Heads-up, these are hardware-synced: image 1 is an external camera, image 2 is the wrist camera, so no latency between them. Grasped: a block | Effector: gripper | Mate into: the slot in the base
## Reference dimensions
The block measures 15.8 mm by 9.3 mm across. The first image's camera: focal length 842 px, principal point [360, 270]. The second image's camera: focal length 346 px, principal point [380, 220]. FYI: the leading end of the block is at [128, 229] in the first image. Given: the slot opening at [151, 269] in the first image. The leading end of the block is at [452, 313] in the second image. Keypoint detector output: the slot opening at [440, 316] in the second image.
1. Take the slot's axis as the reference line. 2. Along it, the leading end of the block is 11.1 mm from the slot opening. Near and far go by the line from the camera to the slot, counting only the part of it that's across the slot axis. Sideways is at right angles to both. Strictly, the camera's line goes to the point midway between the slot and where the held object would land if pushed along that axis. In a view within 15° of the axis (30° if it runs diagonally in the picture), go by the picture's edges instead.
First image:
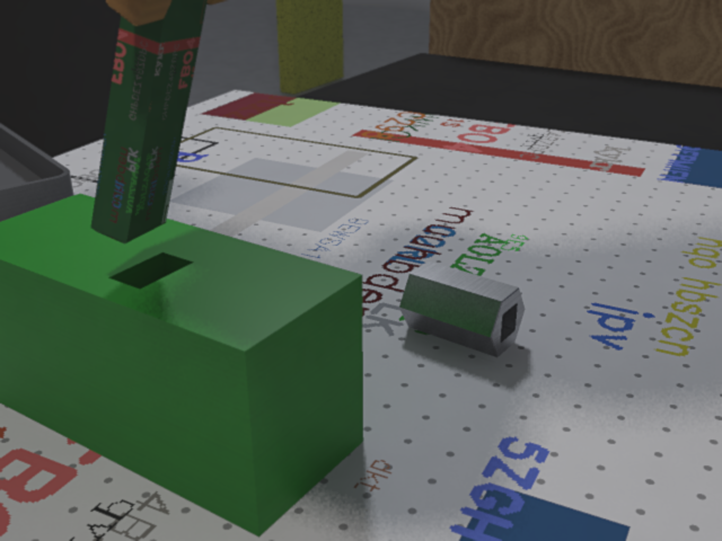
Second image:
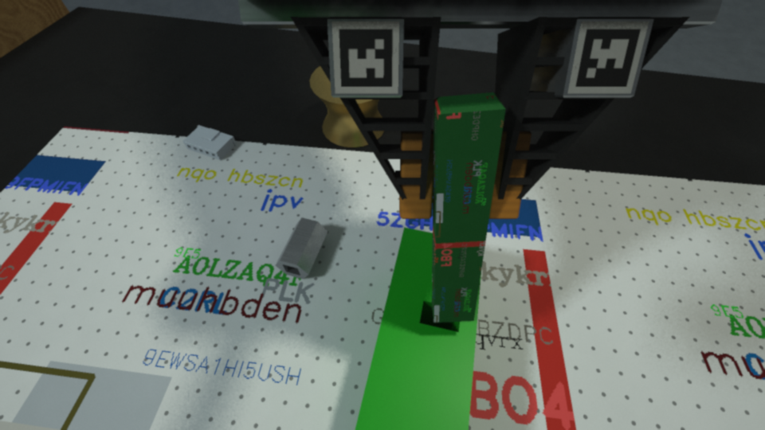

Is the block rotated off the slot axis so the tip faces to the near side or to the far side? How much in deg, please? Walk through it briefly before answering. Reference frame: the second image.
Tip at [452, 313]
50 mm back along its center line: [459, 221]
If it were straight, that would be at [480, 253]
The difference has a component of 24.3 px to the far side
At about 2.67 px/mm, that's 24.3 / 2.67 = 9.1 mm
Its top leans asin(9.1 / 50) = 10° that way, so its tip points to the near side
Final answer: 10° to the near side

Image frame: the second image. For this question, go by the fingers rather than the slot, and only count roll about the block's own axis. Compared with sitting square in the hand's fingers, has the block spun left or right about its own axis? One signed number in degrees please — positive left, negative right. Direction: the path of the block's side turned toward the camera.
1

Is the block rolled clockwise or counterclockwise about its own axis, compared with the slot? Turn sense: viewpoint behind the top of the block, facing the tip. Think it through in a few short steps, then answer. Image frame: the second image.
Across its tip, its midline runs from [435, 314] to [468, 312]
Matched to the slot, that would run from [435, 310] to [469, 316]
So it's rolled about 14° counterclockwise
Final answer: Counterclockwise

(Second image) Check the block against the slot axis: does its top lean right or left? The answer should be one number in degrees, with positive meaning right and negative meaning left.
-12

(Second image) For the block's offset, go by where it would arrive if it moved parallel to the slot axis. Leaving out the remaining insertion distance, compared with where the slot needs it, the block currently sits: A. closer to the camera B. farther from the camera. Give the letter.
A

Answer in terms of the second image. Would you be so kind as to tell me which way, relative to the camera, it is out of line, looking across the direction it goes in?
Toward the camera
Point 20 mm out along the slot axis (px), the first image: [141, 189]
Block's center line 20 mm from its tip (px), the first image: [142, 147]
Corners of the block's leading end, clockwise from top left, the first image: [96, 232], [132, 215], [159, 226], [124, 244]
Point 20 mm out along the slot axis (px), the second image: [447, 298]
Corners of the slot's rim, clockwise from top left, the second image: [423, 300], [461, 309], [458, 332], [419, 323]
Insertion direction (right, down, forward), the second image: [0.00, 0.57, 0.82]
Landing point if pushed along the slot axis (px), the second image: [447, 322]
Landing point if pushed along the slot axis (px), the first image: [134, 273]
